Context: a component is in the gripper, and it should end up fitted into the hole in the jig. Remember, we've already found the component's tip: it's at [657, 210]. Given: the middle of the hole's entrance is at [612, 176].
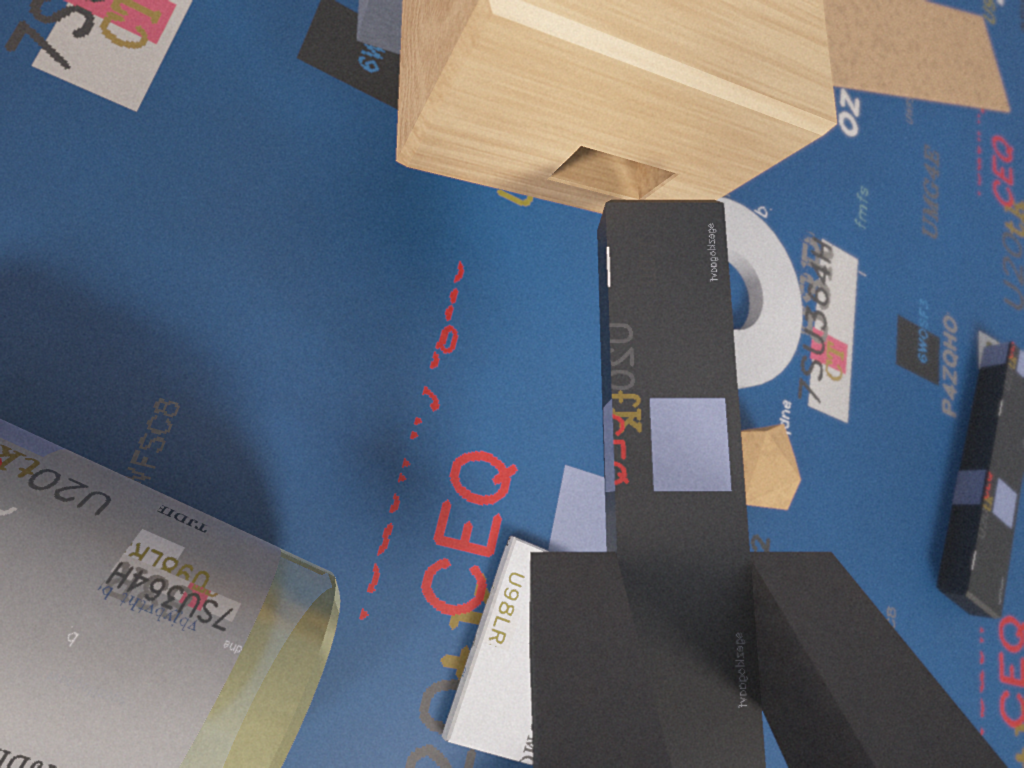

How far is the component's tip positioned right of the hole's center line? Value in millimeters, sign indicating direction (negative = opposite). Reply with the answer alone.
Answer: +8

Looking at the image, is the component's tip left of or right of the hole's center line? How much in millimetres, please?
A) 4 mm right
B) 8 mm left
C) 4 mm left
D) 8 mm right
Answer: D

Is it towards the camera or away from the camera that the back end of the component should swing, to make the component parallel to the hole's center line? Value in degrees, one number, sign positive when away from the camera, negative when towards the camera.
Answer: 0

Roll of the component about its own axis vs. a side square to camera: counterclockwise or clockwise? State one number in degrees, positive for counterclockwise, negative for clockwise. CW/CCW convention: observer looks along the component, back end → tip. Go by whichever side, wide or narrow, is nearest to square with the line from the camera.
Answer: -15

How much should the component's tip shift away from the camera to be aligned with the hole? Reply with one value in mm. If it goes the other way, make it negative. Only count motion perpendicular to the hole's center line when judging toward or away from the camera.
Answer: +5

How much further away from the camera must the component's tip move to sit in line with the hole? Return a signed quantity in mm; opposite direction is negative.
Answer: +5

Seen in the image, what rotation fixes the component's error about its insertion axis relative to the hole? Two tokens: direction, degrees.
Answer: clockwise 25

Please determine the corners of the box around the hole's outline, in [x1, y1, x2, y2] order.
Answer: [550, 147, 675, 201]

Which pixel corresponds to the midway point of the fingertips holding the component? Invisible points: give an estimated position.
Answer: [673, 595]

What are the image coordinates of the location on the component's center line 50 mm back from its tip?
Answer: [672, 504]

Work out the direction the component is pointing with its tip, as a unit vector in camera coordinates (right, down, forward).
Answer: [0.00, -0.98, 0.19]

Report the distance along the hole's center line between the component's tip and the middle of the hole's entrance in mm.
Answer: 10 mm

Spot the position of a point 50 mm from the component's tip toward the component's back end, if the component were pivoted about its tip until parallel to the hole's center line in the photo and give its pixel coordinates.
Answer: [672, 504]

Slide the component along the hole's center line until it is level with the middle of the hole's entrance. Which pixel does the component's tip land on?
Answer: [654, 158]
